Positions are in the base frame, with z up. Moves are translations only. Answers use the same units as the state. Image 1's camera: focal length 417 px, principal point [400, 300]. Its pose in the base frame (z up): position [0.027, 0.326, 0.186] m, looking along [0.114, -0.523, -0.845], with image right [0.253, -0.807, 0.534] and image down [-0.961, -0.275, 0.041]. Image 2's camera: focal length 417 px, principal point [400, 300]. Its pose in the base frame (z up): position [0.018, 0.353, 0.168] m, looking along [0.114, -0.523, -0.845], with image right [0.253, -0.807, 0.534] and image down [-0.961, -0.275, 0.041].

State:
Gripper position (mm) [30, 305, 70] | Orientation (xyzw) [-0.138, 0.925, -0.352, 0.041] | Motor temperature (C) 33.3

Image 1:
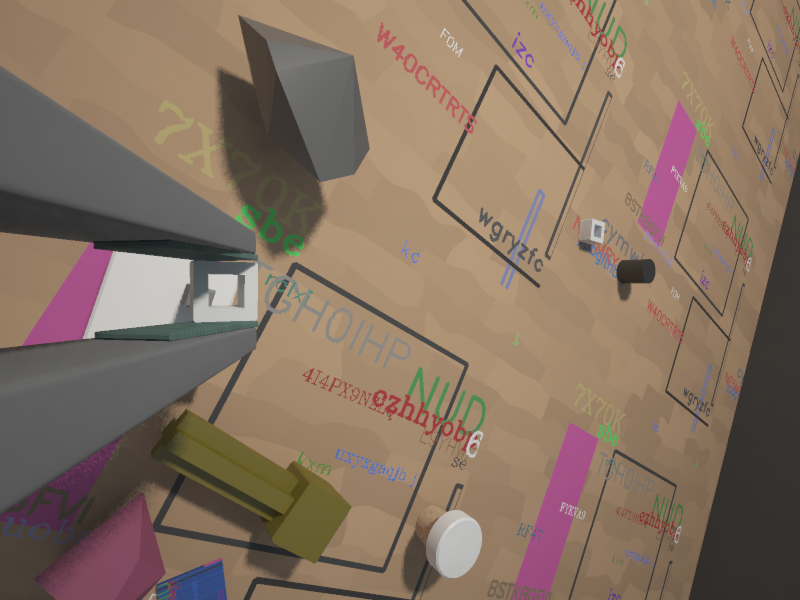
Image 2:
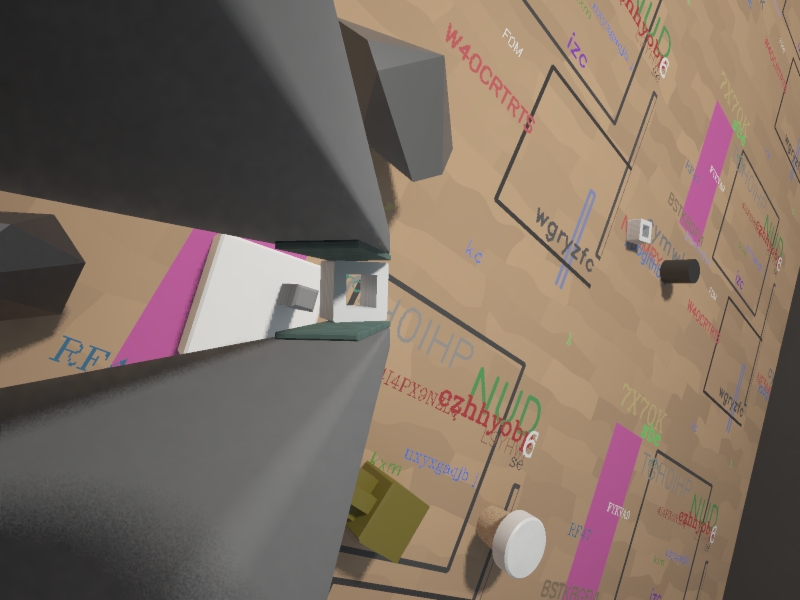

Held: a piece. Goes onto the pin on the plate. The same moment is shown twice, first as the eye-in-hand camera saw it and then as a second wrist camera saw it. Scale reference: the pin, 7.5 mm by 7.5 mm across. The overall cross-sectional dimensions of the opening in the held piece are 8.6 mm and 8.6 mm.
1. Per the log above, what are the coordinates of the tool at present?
[30, 305, 70]

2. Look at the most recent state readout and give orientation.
[-0.138, 0.925, -0.352, 0.041]

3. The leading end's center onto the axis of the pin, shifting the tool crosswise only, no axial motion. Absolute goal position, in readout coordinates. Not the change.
[26, 306, 70]

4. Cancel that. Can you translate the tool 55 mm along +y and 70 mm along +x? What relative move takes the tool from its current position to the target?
[70, 55, 0]
